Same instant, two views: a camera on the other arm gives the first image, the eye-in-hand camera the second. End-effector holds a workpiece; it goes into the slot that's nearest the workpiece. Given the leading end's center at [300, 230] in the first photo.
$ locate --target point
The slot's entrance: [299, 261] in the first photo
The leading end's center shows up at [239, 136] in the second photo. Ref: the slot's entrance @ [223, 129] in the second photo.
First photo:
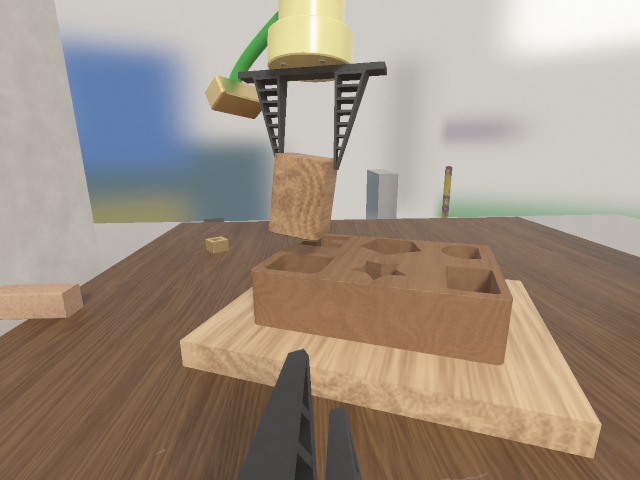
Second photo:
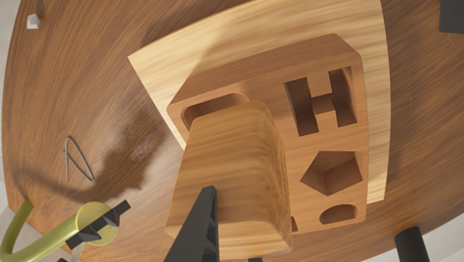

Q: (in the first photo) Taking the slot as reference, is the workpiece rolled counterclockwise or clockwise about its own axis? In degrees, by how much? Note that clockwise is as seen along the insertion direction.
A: 2 deg counterclockwise
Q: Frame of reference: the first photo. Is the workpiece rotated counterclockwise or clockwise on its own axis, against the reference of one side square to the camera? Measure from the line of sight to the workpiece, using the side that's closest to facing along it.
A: clockwise
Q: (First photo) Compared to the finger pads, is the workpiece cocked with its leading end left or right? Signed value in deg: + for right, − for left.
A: -8
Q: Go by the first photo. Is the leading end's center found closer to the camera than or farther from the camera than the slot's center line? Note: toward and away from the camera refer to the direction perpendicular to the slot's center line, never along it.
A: farther
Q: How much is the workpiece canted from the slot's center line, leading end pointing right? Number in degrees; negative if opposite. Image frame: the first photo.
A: -7
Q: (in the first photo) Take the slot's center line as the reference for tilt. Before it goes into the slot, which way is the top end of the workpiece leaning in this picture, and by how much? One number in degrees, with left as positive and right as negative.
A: -7°
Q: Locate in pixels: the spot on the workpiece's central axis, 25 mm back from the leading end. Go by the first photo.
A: [302, 205]
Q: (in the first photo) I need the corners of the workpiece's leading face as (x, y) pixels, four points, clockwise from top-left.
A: [266, 231], [286, 221], [330, 229], [315, 241]
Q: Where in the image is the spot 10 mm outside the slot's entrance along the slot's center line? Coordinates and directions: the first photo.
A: [299, 251]
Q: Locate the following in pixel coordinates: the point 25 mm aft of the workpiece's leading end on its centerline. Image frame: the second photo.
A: [237, 168]
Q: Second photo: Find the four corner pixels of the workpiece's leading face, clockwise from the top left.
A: [188, 120], [262, 97], [285, 151], [222, 166]
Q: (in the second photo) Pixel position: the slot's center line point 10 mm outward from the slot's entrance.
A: [220, 137]
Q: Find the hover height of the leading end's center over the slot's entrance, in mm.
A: 25
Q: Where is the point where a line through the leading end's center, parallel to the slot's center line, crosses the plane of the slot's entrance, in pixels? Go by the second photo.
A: [243, 115]
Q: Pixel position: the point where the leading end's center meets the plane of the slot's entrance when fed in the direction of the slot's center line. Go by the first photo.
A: [300, 254]
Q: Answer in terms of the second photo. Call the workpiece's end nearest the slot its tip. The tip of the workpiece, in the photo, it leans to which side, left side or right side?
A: left
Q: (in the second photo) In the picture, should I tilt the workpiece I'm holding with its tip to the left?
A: No
